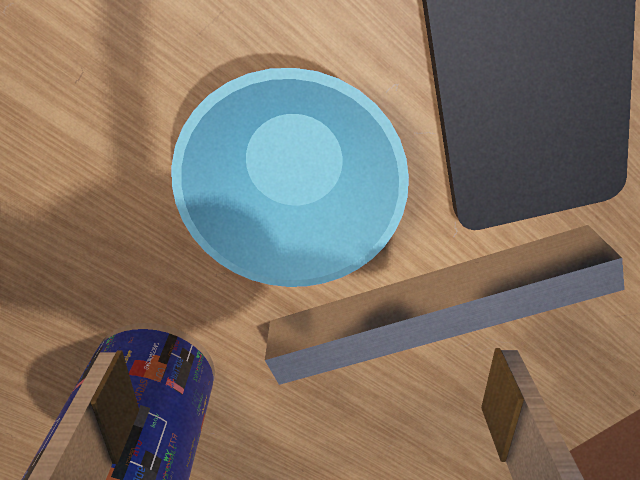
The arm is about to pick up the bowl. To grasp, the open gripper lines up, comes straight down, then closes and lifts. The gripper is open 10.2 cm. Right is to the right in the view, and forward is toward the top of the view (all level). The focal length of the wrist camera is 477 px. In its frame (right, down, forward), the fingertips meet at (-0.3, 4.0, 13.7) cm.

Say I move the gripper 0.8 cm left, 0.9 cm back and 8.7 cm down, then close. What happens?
It slips out as the fingers close.

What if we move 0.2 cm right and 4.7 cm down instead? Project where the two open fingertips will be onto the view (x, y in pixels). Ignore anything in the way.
(179, 286) and (454, 284)

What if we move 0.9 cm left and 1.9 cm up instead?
(71, 437) and (475, 435)

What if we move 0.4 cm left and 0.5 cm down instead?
(124, 367) and (468, 365)

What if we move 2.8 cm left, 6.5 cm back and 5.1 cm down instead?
(136, 399) and (364, 397)
